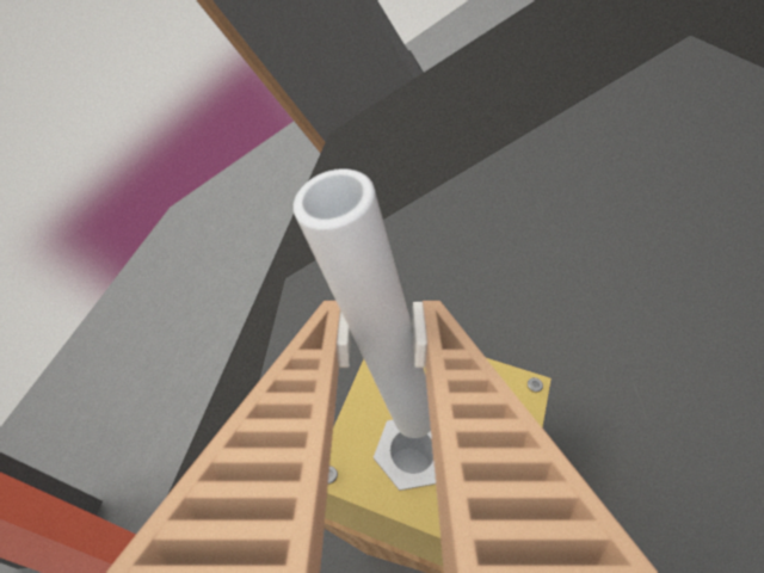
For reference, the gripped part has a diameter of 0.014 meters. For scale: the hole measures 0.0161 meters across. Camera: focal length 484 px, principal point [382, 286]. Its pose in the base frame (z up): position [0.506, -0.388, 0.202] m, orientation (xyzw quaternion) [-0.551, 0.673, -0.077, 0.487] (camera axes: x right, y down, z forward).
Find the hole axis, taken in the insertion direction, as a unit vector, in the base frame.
[0.20, 0.57, -0.79]
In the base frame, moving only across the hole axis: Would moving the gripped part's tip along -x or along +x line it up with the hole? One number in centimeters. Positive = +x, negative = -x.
-0.48
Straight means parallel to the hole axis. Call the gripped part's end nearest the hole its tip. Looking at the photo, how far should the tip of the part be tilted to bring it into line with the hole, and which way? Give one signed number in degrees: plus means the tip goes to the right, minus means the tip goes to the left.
-11°
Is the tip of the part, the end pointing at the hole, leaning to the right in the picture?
Yes
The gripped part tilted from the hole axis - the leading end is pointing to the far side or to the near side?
far side
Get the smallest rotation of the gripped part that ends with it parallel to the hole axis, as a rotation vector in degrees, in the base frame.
[11, 0, 2]
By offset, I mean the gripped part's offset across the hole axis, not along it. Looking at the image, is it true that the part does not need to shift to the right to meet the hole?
No
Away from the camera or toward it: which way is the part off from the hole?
away
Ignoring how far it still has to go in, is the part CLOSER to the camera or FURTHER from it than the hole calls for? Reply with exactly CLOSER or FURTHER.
FURTHER
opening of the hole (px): [412, 450]
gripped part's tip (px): [415, 417]
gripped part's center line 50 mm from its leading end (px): [387, 343]
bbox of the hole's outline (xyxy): [390, 428, 435, 473]
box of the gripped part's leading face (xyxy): [394, 397, 436, 438]
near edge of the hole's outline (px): [409, 473]
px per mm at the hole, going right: 2.8
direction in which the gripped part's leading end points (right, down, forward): [0.19, 0.58, 0.79]
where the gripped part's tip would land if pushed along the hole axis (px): [412, 436]
